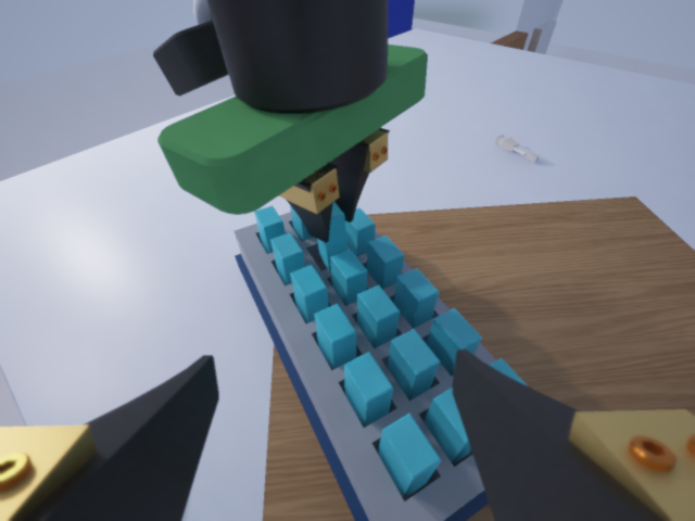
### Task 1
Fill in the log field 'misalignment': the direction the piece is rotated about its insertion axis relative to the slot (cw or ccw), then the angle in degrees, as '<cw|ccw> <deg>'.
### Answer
cw 7
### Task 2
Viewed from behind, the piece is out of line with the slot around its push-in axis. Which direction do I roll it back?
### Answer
Counterclockwise
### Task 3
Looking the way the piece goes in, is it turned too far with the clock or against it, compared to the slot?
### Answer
With it
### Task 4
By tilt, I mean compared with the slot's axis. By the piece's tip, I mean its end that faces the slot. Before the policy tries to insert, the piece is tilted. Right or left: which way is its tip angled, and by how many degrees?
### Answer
Right, 3 degrees
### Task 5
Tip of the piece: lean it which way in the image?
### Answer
Left
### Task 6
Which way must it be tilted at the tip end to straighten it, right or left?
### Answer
left
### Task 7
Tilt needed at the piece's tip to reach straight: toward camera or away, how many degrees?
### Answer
Away, 6°
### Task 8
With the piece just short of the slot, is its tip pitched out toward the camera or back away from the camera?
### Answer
Out toward the camera
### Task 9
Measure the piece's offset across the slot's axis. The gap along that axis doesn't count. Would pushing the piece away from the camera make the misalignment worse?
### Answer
No
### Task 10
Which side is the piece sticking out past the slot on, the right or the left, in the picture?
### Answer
right
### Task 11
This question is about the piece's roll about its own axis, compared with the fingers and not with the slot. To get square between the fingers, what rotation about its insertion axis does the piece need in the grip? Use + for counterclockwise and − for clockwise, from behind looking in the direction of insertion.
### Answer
29°
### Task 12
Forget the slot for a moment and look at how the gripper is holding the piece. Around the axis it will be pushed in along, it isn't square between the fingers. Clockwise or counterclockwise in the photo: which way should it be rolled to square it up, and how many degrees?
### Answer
counterclockwise, 29 degrees
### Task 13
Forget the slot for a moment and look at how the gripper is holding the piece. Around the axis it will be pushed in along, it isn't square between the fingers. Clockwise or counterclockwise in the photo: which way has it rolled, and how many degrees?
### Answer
clockwise, 29 degrees
